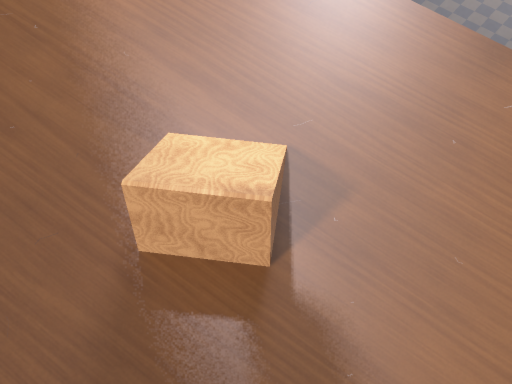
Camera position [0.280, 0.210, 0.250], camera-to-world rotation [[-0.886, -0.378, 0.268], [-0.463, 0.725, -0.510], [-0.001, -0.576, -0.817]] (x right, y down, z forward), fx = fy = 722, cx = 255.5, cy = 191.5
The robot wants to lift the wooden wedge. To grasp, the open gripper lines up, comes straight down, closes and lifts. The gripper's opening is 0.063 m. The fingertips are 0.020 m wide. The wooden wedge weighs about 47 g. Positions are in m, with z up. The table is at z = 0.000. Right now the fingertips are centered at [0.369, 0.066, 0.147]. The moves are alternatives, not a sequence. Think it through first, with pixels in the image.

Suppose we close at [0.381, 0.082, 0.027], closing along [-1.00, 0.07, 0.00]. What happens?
Open fingertips: [112, 152] and [248, 222]
Their height above the table: 0.027 m
Way in: a finger hits the wooden wedge at [244, 199].
Answer: A finger hits the wooden wedge on the way in.

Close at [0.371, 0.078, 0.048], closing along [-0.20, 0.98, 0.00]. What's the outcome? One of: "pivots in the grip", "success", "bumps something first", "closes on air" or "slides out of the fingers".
Open fingertips: [171, 226] and [227, 91]
Their height above the table: 0.048 m
Way in: clear.
Between the pads: nothing. They close 0.003 m short of it.
Answer: closes on air
